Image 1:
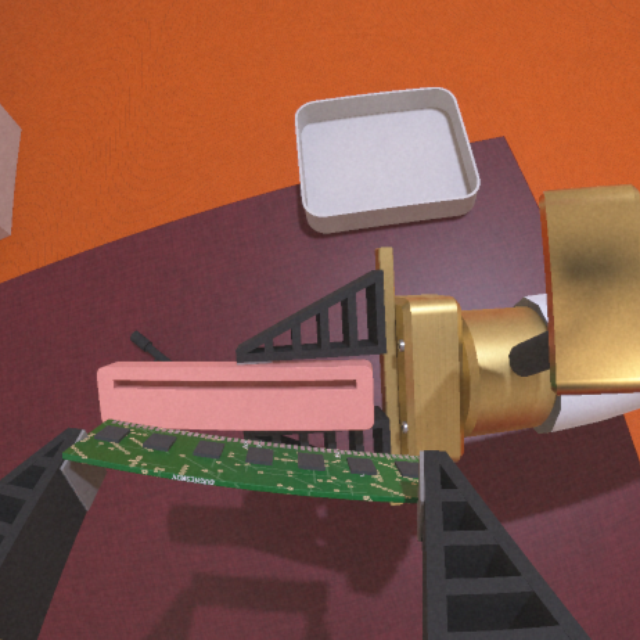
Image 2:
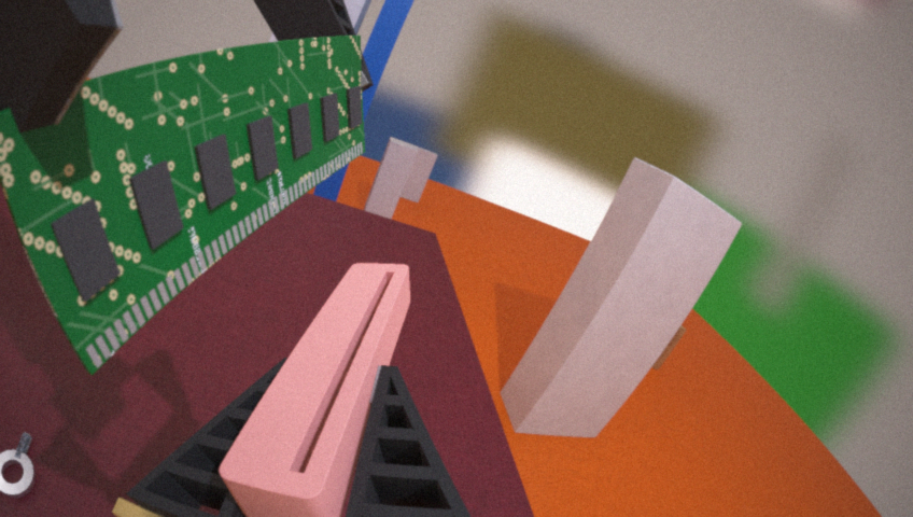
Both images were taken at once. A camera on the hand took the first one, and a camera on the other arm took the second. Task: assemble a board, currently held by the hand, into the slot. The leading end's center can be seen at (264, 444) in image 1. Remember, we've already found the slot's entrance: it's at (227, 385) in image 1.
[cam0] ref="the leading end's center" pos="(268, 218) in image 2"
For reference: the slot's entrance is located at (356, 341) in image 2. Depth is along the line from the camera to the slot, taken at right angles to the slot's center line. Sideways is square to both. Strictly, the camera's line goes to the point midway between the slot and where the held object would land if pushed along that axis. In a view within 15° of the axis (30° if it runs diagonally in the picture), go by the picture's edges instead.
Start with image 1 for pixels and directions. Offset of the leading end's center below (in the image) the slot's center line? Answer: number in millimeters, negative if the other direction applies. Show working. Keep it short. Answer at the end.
Leading end at (264, 444), slot at (227, 385)
Gap along the axis ≈ 45.8 mm
Pushed straight in, it lands at (286, 406)
Its miss has a component of 20.1 px toward the bottom of the picture
Scale that way ≈ 2.52 px/mm
Offset = 20.1 / 2.52 = 8.0 mm
Answer: 8.0
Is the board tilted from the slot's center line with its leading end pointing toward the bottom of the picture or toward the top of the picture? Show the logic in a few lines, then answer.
Leading end at (264, 444)
30 mm back along its center line: (259, 478)
If it were straight, that would be at (242, 481)
The difference has a component of 3.2 px toward the top of the picture
At about 3.71 px/mm, that's 3.2 / 3.71 = 0.9 mm
Its rear end leans asin(0.9 / 30) = 2° that way, so its leading end points toward the bottom of the picture
Answer: Down
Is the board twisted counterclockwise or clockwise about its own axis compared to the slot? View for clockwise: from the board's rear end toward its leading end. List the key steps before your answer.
Across its leading end, its midline runs from (116, 422) to (415, 458)
Matched to the slot, that would run from (117, 445) to (417, 435)
So it's rolled about 9° clockwise
Answer: Clockwise
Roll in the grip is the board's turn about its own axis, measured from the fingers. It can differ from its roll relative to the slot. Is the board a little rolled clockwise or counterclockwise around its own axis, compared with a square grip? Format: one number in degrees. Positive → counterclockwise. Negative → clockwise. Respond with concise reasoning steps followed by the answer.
Across its leading end, its midline runs from (116, 422) to (415, 458)
Square in the fingers, that would run from (117, 441) to (417, 439)
So it's rolled about 7° clockwise
Answer: -7
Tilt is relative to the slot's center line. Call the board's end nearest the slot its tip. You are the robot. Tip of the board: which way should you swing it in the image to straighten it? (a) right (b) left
a
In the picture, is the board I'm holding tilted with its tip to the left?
Yes
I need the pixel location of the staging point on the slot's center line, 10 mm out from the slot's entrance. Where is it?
(220, 391)
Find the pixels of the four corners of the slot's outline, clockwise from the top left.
(114, 380), (354, 380), (354, 389), (115, 388)
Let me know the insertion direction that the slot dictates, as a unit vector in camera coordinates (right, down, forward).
[-0.05, -0.06, 1.00]
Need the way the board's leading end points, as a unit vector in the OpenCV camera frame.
[-0.18, -0.03, 0.98]
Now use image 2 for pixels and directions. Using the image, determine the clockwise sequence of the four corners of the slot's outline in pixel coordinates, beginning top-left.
(385, 272), (393, 272), (304, 469), (290, 467)
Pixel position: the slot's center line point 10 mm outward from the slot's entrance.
(352, 312)
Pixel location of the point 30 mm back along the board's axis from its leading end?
(247, 77)
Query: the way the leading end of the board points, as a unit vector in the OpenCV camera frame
[-0.02, 0.86, 0.52]
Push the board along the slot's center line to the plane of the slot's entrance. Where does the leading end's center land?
(303, 387)
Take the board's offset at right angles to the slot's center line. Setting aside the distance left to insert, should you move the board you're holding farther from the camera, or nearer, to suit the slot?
Farther
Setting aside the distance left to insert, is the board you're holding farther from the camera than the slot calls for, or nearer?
Nearer
